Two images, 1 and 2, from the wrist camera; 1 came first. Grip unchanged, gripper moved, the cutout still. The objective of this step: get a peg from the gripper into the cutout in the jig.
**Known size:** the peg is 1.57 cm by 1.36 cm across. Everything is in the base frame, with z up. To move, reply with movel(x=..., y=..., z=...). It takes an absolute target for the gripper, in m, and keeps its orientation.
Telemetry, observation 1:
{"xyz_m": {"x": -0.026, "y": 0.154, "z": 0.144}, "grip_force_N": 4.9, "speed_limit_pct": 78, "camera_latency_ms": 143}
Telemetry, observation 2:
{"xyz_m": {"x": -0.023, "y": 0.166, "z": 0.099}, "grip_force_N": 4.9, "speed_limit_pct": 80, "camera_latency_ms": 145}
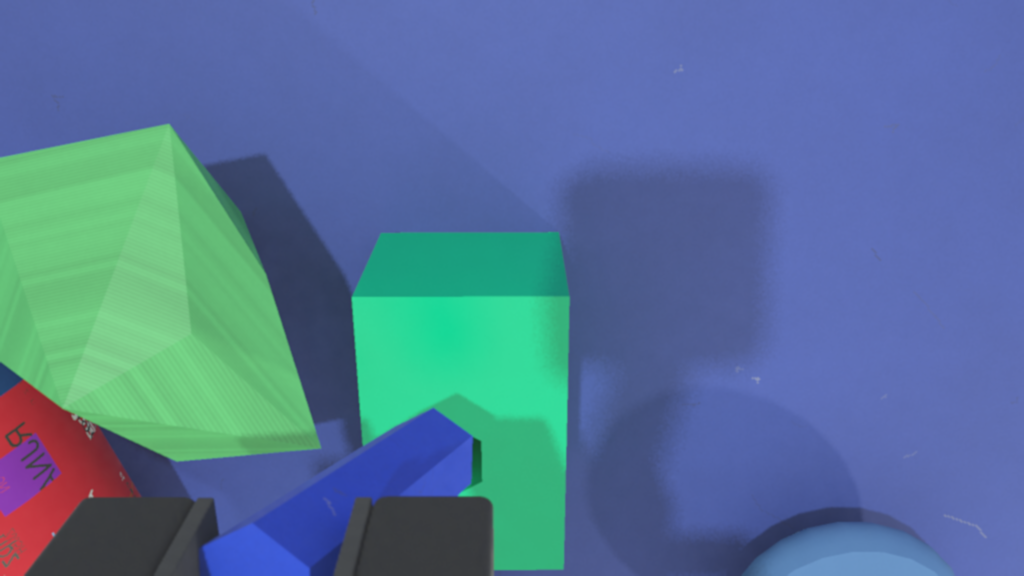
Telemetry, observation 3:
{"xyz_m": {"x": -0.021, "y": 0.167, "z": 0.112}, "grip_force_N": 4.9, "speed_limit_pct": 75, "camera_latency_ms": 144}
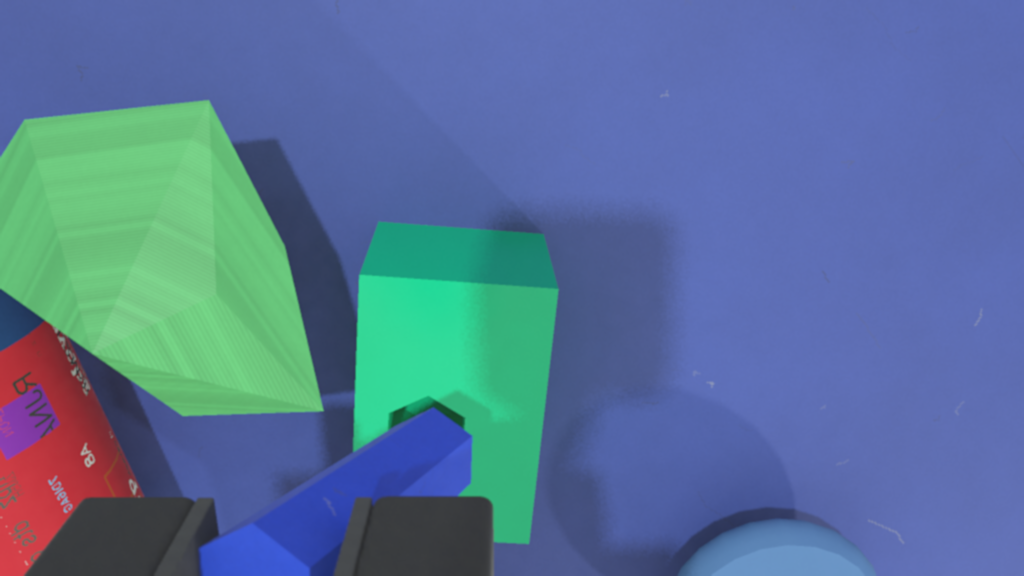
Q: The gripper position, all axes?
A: {"x": -0.021, "y": 0.167, "z": 0.112}
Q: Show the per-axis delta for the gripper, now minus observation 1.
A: {"x": 0.005, "y": 0.013, "z": -0.032}
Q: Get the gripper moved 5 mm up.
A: movel(x=-0.021, y=0.167, z=0.117)
